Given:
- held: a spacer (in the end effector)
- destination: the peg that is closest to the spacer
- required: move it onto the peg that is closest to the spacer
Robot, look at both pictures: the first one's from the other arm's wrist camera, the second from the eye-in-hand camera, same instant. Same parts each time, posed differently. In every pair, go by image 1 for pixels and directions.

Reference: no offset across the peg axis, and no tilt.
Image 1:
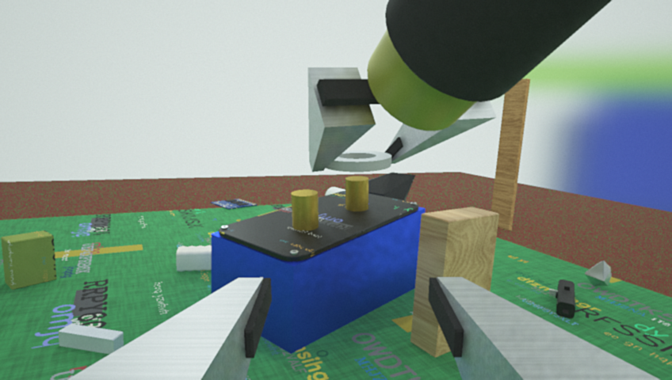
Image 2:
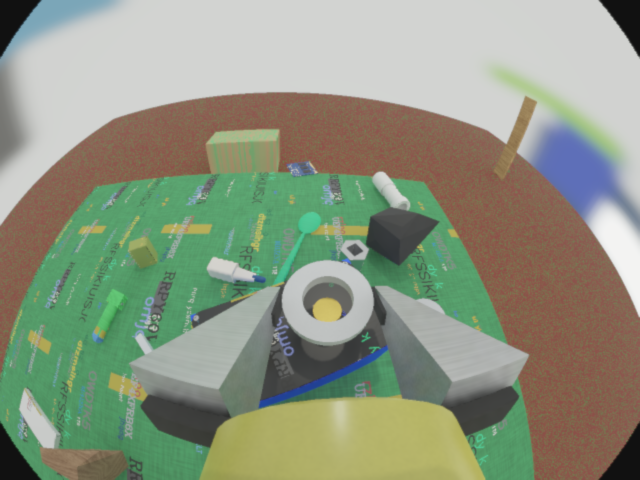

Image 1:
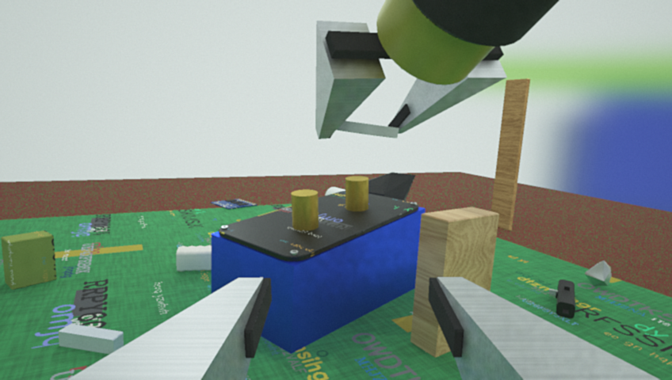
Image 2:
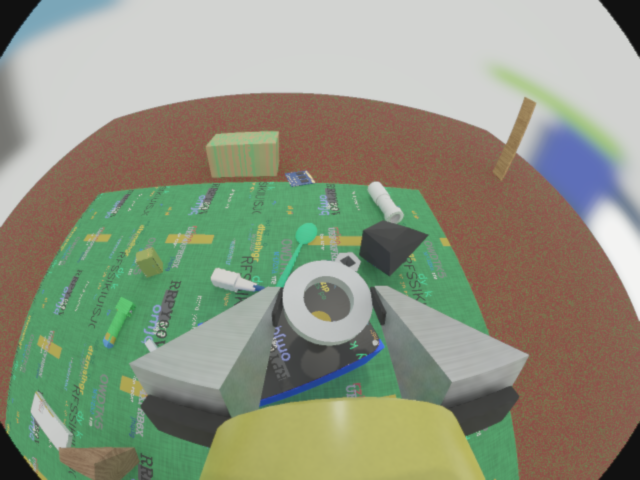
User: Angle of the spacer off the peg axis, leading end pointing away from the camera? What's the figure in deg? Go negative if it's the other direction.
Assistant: -5

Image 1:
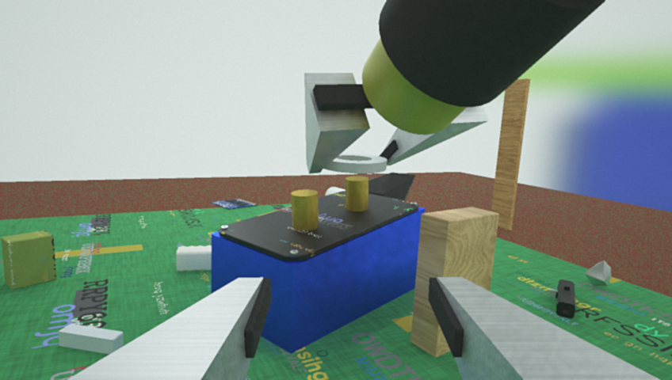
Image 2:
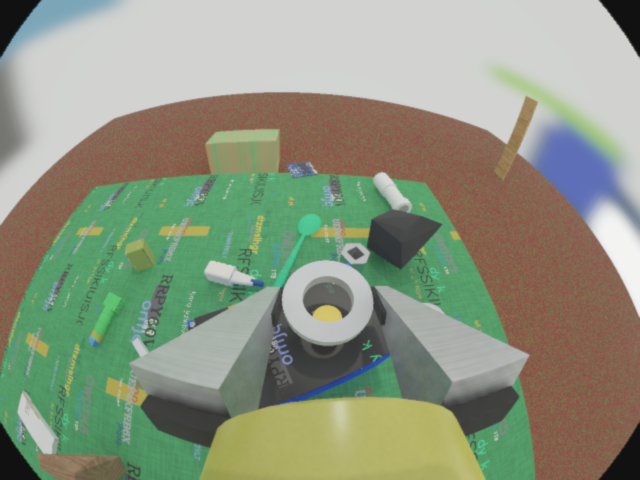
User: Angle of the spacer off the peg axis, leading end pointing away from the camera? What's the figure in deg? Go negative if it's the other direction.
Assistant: -1

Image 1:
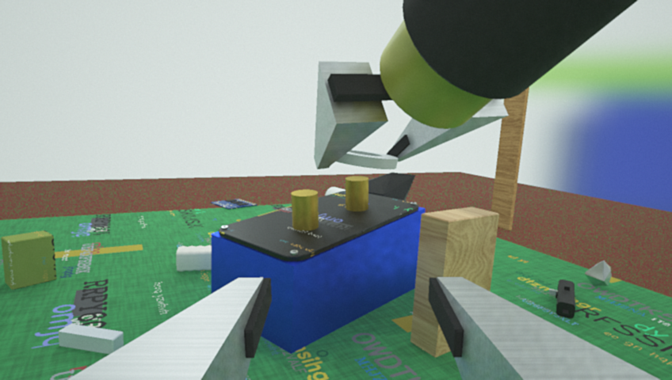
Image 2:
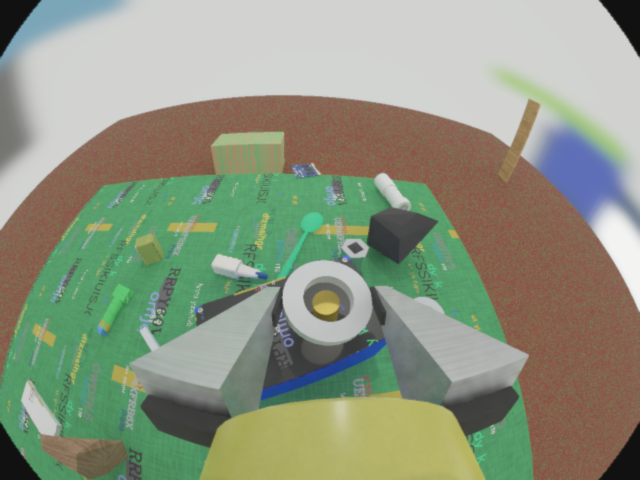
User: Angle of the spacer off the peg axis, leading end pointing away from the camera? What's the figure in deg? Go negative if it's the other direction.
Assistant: -4

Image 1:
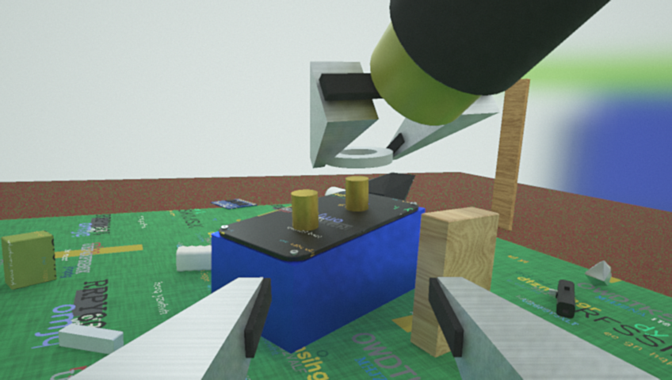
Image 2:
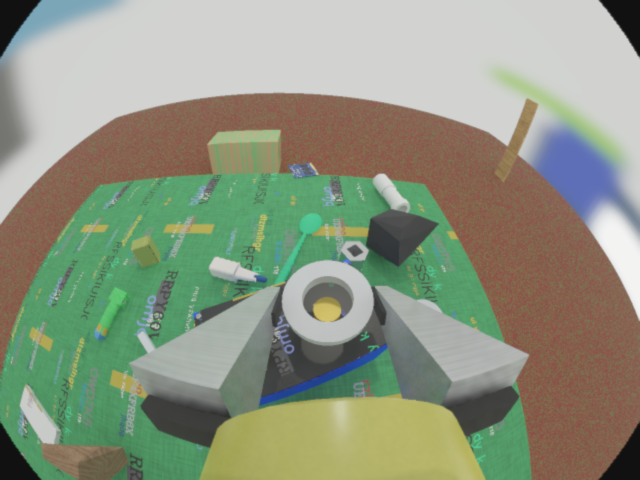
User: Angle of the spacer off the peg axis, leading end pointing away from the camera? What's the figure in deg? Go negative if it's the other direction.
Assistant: 1

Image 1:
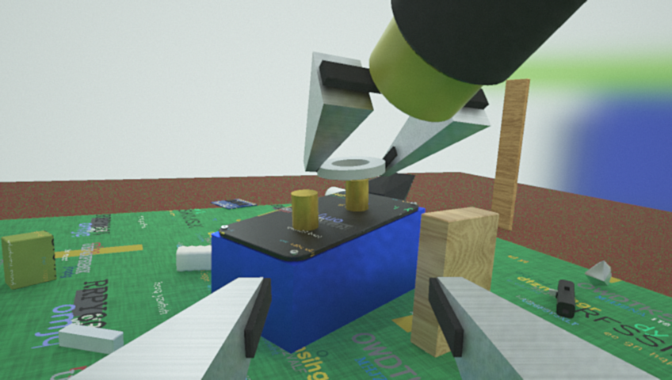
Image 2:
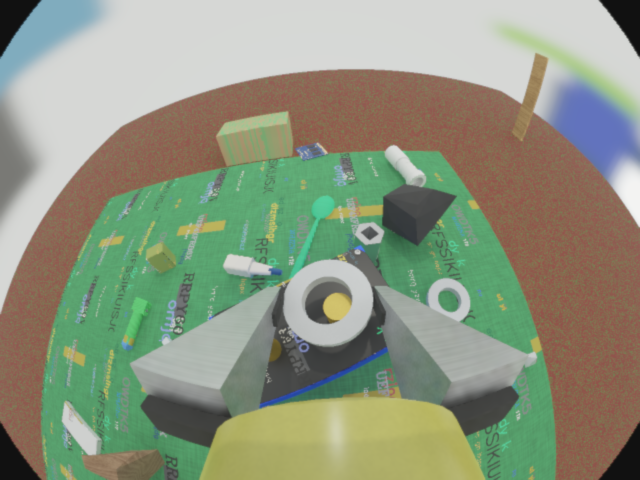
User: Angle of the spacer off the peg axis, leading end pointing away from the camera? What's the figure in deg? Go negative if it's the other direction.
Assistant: 1
